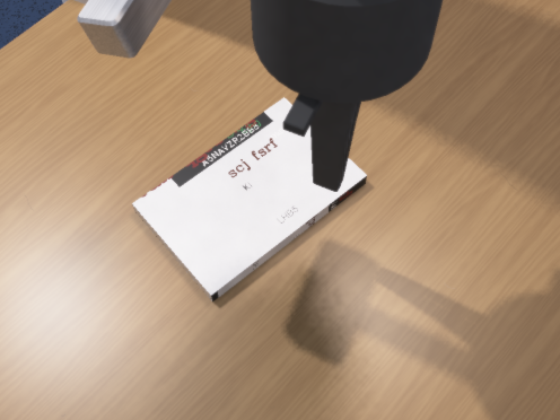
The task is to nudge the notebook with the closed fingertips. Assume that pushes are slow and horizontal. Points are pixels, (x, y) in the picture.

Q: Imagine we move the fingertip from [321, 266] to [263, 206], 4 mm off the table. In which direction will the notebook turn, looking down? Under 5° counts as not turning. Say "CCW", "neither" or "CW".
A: neither
